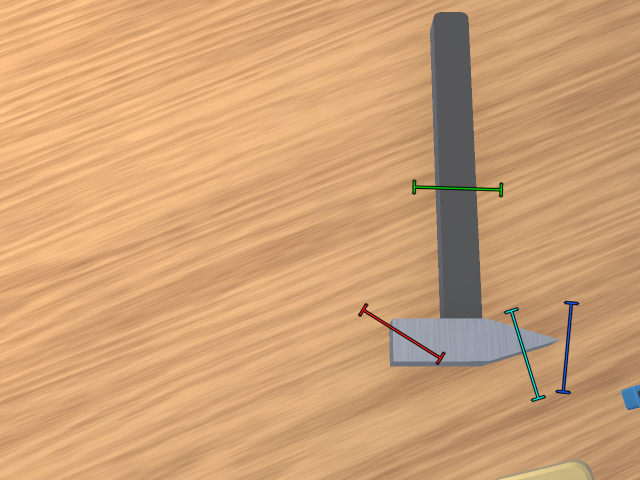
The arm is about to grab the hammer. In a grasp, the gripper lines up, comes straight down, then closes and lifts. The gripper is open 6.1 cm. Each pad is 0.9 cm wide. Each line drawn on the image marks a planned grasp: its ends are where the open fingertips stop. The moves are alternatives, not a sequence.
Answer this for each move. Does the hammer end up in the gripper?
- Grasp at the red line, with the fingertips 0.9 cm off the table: No.
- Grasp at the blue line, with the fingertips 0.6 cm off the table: No.
